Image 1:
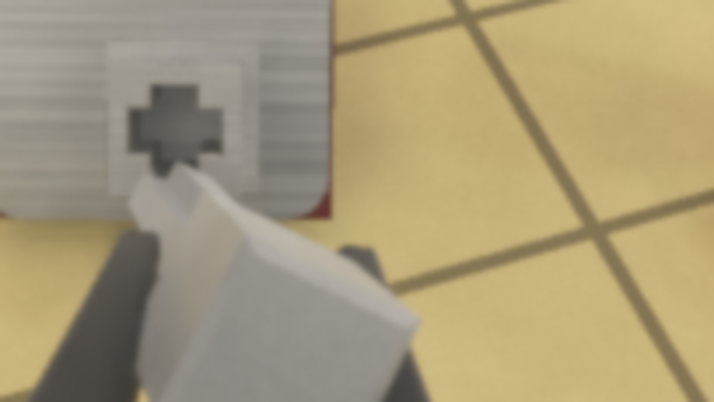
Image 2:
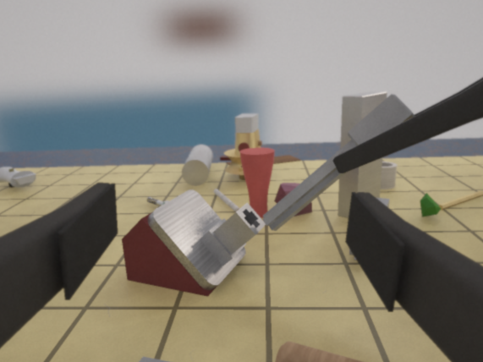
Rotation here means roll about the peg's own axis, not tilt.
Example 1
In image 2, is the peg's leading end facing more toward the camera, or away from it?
away
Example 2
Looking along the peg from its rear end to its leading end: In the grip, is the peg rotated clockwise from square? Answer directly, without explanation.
yes
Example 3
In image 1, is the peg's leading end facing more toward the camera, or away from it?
away
